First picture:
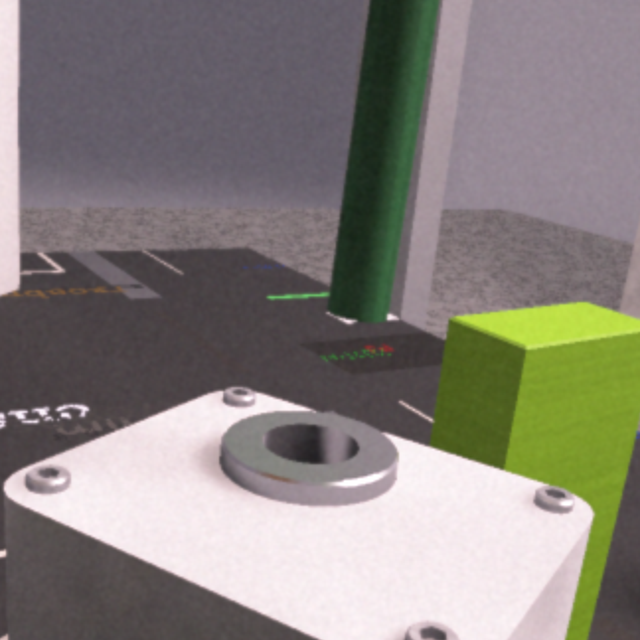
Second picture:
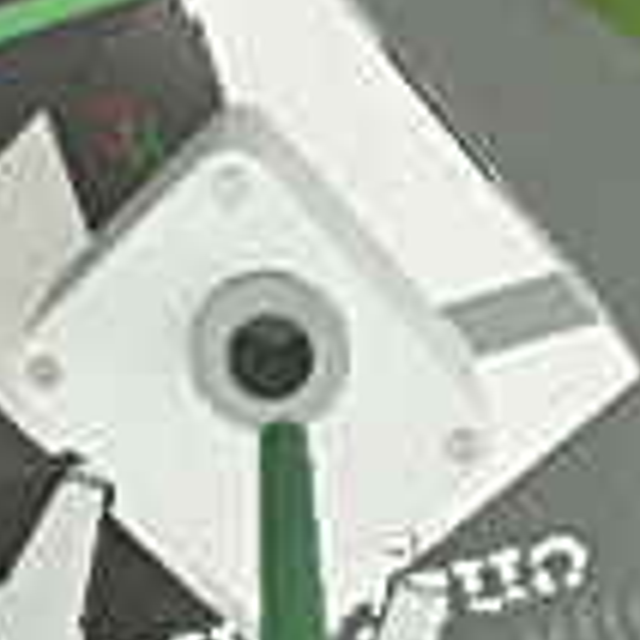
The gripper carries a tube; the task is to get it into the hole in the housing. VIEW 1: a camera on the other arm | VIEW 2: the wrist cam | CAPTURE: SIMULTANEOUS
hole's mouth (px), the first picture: [310, 443]
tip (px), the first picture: [357, 313]
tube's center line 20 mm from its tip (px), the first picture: [382, 148]
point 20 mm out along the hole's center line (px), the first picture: [325, 301]
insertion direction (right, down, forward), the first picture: [-0.10, 0.93, 0.34]
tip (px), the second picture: [283, 444]
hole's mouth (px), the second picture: [269, 358]
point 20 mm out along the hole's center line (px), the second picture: [266, 402]
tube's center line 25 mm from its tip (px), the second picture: [287, 513]
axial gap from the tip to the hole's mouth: 20.2 mm
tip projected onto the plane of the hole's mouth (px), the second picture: [285, 397]
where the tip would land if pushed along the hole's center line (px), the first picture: [340, 461]
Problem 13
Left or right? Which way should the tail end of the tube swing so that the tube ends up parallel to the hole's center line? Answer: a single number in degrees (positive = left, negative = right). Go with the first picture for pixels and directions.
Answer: +1.9
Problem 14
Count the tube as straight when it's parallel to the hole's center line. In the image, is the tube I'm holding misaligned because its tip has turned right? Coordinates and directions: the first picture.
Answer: No
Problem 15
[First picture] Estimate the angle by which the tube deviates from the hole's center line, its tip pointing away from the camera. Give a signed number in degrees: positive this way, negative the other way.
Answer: -0.8
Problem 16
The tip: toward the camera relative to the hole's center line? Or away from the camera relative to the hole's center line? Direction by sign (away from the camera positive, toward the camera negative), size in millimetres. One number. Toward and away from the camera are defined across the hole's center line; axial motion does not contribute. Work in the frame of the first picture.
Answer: -4.9
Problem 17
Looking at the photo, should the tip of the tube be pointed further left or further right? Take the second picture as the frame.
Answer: It should be pointed further right.
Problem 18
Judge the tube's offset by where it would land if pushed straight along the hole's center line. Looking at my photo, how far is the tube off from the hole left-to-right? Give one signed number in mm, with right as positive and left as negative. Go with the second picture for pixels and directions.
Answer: +2.8 mm
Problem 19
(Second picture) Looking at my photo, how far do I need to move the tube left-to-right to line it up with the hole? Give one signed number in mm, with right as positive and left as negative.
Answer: -2.8 mm
